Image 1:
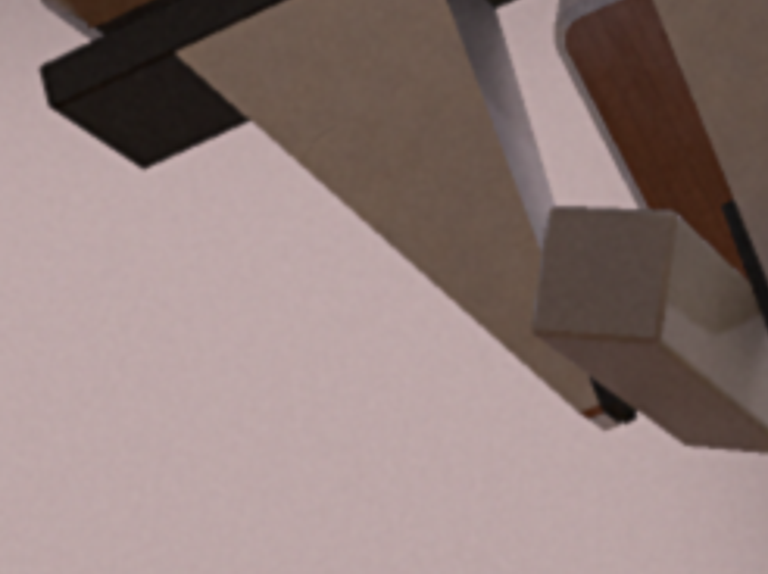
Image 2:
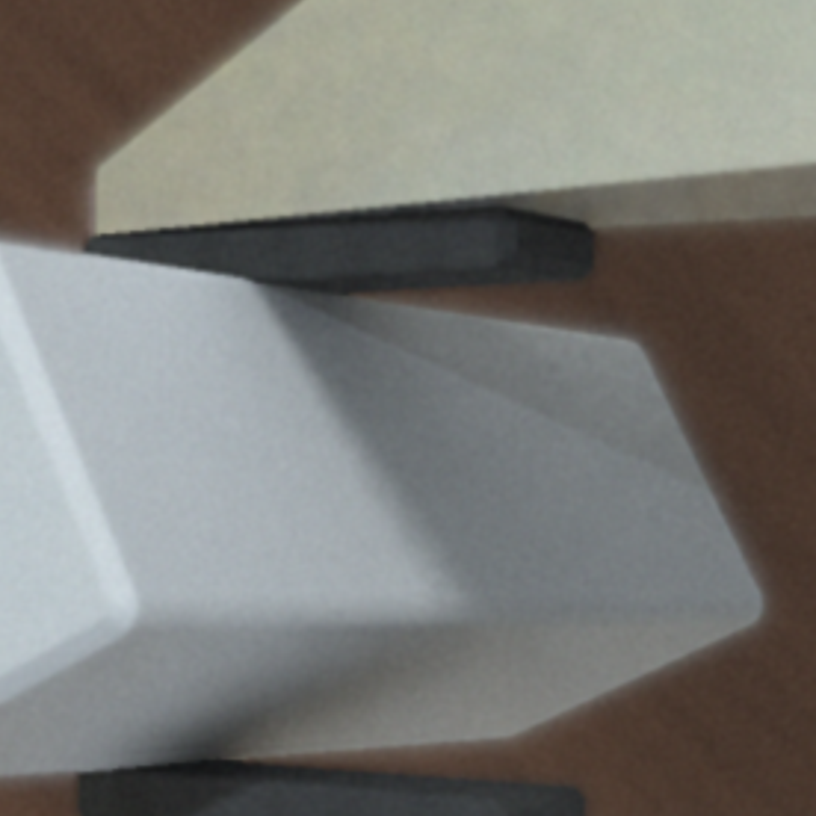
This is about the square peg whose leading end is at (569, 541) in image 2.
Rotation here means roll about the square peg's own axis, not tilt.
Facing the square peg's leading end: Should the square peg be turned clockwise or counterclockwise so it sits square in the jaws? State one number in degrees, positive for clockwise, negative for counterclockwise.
-27

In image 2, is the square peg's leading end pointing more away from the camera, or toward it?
away

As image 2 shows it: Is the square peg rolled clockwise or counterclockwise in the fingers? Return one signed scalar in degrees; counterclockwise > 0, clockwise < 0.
27

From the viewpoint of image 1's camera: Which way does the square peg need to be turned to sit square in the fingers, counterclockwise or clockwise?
counterclockwise
